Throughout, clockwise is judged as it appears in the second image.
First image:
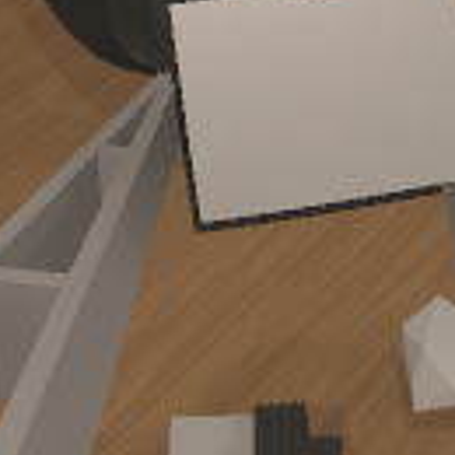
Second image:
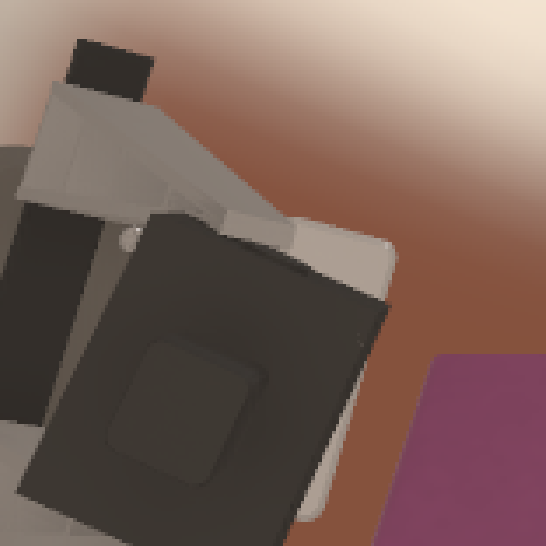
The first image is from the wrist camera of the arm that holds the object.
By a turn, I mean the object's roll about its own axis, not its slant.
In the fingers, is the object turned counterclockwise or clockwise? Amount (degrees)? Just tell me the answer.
clockwise, 11 degrees
